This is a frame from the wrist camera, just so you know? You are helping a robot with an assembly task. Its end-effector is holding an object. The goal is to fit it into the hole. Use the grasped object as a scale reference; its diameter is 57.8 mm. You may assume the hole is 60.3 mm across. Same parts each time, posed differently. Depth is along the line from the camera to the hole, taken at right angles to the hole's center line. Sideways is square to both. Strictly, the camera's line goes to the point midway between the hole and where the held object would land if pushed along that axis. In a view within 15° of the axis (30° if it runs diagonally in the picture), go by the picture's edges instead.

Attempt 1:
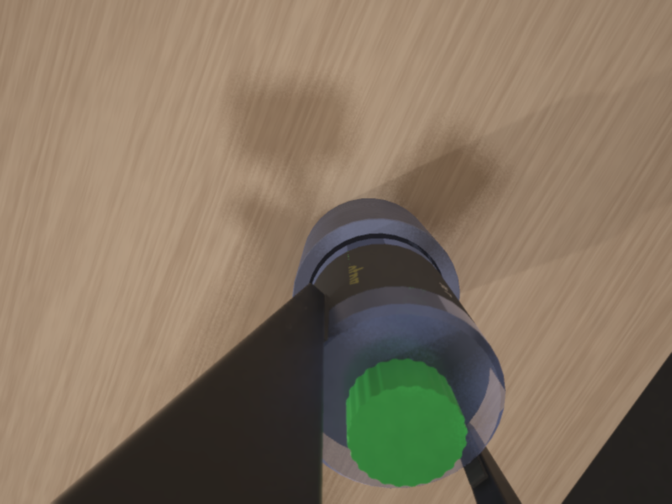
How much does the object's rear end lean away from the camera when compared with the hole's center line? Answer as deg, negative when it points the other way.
0
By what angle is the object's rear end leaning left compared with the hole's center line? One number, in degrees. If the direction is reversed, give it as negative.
0
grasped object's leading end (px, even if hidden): (376, 302)

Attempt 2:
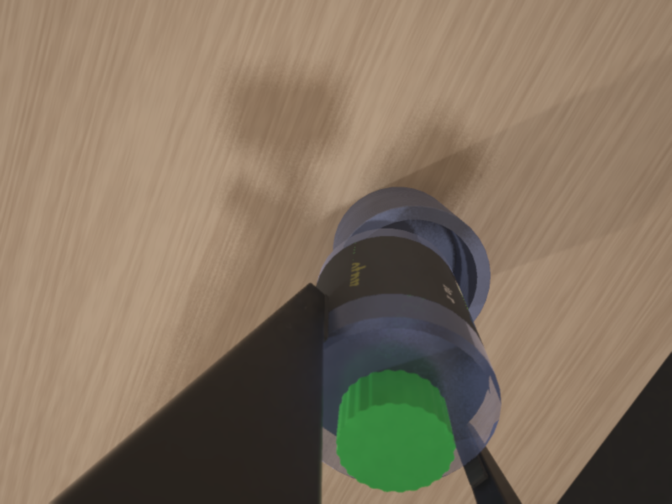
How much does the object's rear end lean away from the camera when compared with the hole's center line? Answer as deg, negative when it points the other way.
3
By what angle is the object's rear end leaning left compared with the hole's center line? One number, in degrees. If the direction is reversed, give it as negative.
6
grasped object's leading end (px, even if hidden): (385, 291)

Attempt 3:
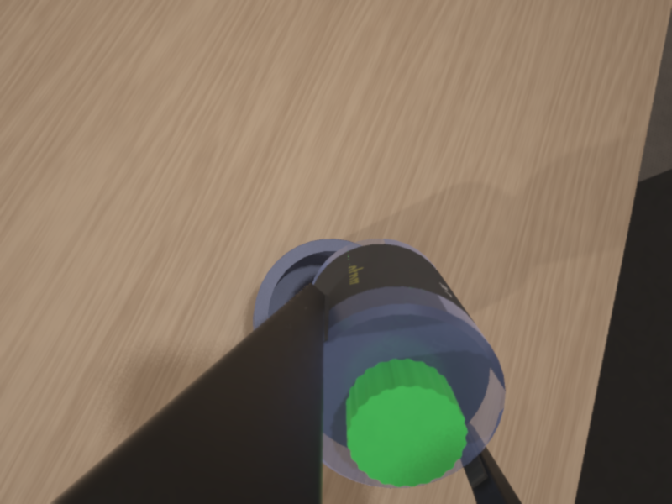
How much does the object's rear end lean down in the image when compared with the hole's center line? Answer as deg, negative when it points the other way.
28
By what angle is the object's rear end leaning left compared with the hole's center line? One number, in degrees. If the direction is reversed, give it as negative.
10
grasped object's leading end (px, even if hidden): (376, 302)

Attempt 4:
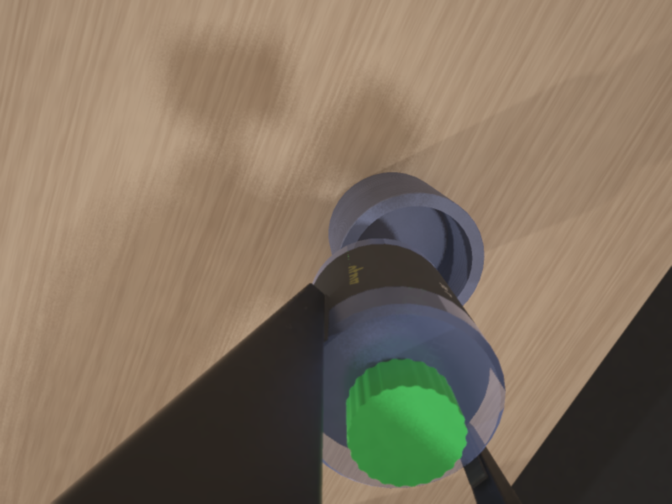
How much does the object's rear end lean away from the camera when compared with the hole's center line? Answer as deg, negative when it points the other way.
-6
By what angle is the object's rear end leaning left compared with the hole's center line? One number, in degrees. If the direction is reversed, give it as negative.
3
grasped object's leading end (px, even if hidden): (376, 302)
